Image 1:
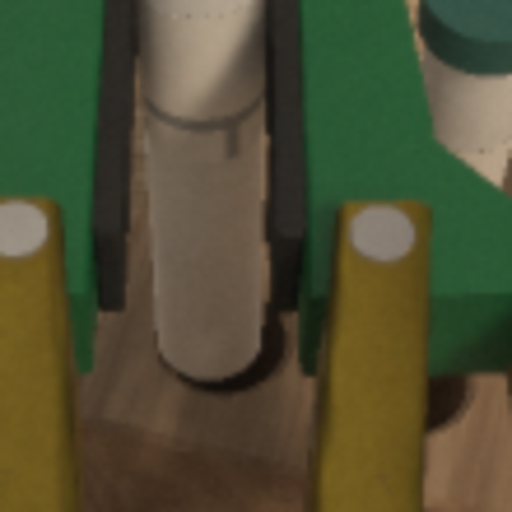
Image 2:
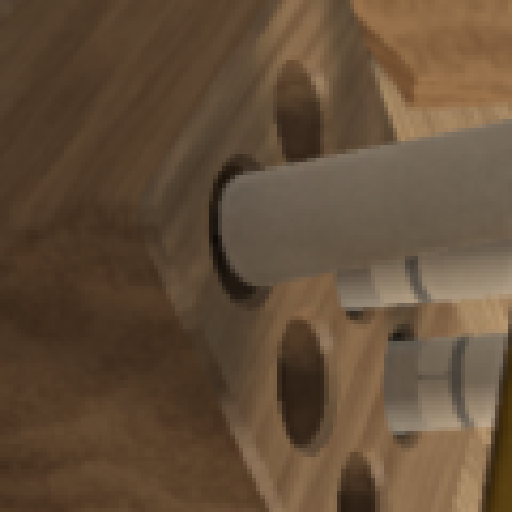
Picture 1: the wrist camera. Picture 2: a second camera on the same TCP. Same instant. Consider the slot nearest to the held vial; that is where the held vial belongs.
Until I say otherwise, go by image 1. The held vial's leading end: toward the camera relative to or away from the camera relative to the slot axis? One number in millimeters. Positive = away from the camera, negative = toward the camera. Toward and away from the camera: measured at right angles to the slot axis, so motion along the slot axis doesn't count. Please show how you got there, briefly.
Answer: Image 1: tip at (209, 341), slot at (224, 334)
Image 2: tip at (243, 232), slot at (246, 231)
Let g be the gap along the axis, d the offset away from image 1's camera, and s the offset to the right in image 1
s ≈ -1.6 mm
In image 1 it looks -0.9 mm out along the axis: 0.5 g + 0.87 d + 0.01 s = -0.9
In image 2 it looks -0.3 mm out along the axis: 0.9 g + 0.29 d + 0.33 s = -0.3
Solving: g = 0.7 mm, d = -1.4 mm
=> -1.4
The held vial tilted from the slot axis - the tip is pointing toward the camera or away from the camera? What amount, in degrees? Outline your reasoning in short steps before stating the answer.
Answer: Tip at (209, 341)
30 mm back along its center line: (205, 158)
If it were straight, that would be at (214, 182)
The difference has a component of 24.4 px away from the camera
At about 8.66 px/mm, that's 24.4 / 8.66 = 2.8 mm
Its back end leans asin(2.8 / 30) = 5° that way, so its tip points toward the camera
=> toward, 5°
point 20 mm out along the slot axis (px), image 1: (228, 233)
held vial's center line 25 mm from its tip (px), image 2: (486, 183)
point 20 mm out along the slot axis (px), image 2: (437, 212)
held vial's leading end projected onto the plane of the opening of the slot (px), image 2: (237, 232)
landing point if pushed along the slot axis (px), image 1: (209, 344)
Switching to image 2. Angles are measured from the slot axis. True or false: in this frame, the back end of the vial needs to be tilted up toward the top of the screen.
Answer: False
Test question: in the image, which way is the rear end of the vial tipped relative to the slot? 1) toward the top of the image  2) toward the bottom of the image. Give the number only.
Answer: 1
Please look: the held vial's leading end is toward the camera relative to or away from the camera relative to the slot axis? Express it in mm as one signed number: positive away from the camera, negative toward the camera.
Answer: -2.1
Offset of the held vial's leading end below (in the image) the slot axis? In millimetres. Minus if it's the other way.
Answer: 0.0
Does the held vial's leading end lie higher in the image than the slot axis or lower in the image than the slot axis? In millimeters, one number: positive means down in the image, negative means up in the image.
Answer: 0.0
